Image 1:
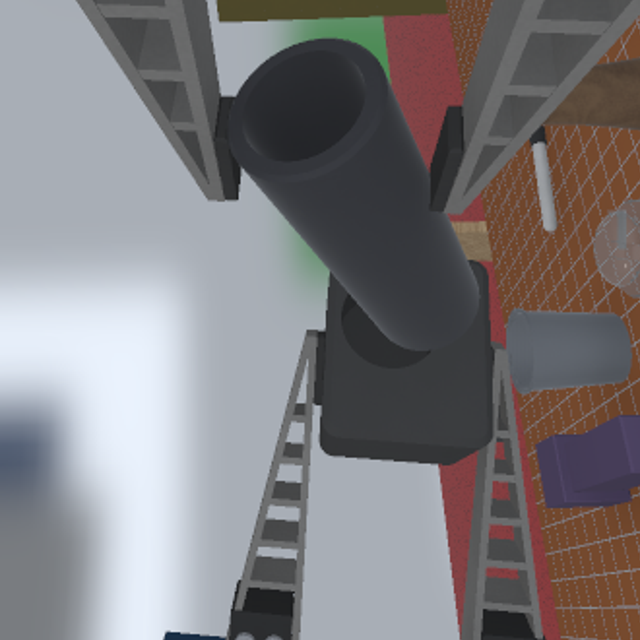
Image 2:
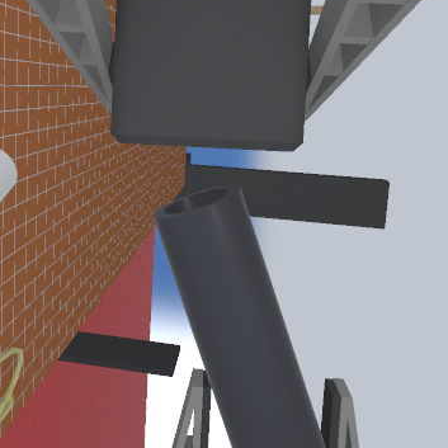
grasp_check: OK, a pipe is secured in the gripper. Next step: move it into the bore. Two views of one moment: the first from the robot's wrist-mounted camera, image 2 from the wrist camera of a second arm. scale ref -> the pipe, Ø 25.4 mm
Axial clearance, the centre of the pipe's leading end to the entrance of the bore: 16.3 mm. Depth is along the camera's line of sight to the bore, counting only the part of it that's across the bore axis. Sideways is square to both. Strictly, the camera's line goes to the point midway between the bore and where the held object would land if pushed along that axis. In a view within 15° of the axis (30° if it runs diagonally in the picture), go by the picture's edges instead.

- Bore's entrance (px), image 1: (391, 319)
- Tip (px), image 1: (424, 299)
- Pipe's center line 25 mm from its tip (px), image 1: (397, 256)
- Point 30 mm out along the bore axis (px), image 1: (405, 279)
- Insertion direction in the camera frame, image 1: [0.05, 0.39, 0.92]
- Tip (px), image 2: (196, 200)
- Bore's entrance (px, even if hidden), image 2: (221, 143)
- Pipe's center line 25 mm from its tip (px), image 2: (224, 284)
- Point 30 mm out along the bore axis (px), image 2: (216, 251)
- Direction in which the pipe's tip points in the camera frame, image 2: [-0.32, -0.95, -0.06]
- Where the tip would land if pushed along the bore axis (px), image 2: (199, 142)
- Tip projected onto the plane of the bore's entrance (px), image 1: (415, 319)

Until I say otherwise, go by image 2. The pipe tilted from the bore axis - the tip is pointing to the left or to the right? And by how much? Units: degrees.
21° left

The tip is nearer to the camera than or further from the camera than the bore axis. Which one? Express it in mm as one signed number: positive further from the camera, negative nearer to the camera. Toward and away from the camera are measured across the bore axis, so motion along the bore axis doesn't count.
0.3

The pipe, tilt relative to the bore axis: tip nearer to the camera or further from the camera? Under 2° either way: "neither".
Nearer

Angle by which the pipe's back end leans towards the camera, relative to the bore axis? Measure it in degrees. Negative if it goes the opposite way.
-3

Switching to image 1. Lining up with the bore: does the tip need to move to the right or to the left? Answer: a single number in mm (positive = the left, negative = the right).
5.6

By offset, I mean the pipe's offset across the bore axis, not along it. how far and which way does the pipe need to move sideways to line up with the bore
5.6 mm left
